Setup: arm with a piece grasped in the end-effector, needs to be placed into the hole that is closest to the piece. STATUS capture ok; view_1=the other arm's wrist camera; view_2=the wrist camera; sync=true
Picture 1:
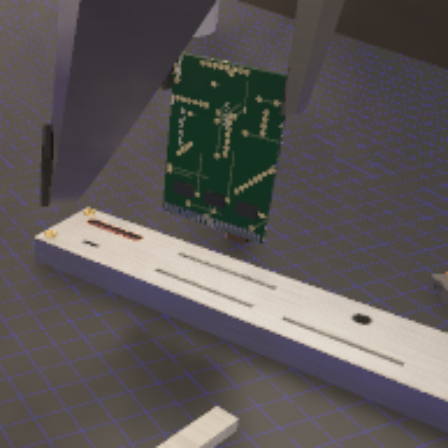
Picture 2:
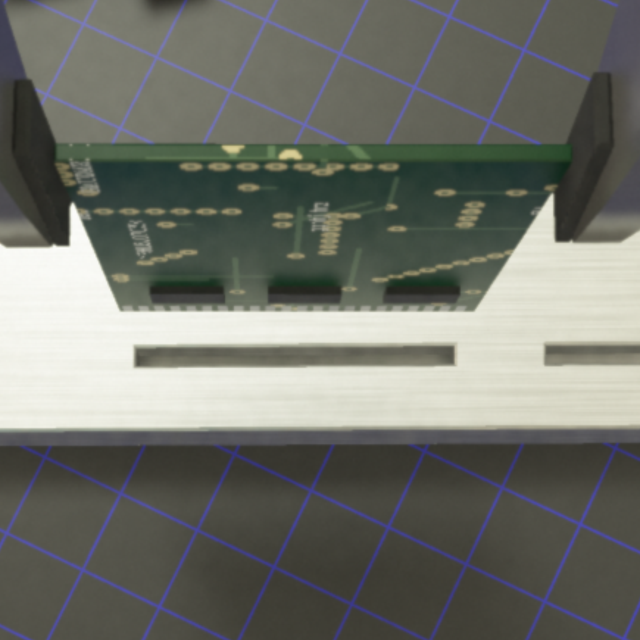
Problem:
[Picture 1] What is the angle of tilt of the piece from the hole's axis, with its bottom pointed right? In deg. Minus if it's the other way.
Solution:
1
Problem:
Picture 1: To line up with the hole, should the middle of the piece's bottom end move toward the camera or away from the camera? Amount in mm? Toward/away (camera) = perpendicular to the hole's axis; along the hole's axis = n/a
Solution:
0.2 mm away
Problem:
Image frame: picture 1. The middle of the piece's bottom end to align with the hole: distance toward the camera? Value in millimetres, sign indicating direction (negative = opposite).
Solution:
-0.2
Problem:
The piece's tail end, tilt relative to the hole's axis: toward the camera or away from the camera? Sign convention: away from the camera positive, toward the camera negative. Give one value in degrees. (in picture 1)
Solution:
-3
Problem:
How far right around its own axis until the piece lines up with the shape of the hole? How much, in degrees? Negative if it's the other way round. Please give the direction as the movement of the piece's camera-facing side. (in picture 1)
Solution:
0
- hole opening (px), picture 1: (203, 286)
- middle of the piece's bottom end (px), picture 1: (211, 225)
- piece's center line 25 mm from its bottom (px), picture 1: (218, 168)
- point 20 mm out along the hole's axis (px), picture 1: (208, 245)
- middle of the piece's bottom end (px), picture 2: (296, 305)
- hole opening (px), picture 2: (295, 355)
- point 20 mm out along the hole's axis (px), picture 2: (295, 321)
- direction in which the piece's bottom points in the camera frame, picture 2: [0.00, 0.08, 1.00]
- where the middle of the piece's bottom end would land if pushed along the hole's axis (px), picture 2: (295, 356)
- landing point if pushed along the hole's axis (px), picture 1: (203, 287)
